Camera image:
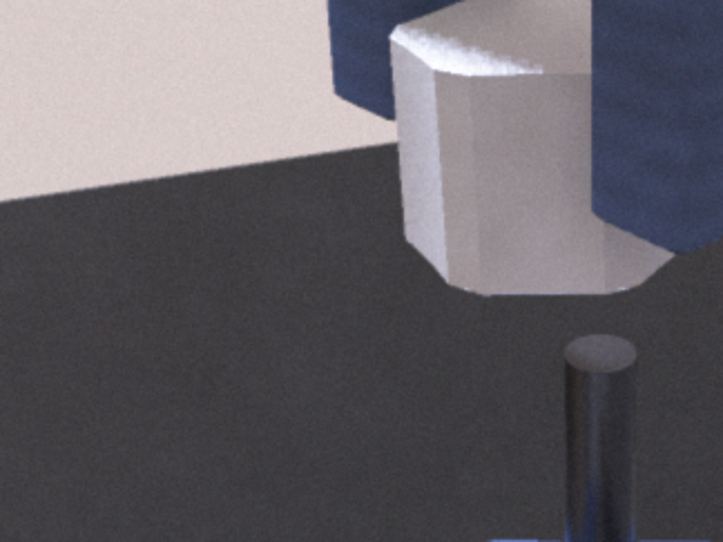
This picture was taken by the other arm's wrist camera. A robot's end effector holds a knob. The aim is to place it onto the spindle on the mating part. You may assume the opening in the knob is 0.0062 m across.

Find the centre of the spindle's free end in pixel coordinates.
(600, 353)

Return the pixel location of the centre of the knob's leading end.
(552, 233)

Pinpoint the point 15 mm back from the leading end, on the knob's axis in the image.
(545, 31)

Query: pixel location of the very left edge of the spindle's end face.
(564, 353)

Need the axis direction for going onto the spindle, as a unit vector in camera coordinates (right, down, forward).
[0.01, 0.93, 0.37]

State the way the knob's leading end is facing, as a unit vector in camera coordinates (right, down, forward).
[0.03, 0.94, 0.35]

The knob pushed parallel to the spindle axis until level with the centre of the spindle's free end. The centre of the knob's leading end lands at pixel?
(555, 412)

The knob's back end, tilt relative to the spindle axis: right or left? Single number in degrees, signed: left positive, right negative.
+1

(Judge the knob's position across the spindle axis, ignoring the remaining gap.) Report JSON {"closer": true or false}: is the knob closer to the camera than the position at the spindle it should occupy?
{"closer": true}

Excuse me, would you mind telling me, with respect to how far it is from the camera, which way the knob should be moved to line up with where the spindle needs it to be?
Farther from the camera

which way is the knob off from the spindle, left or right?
left

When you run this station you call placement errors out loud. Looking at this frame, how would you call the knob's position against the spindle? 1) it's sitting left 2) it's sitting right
1
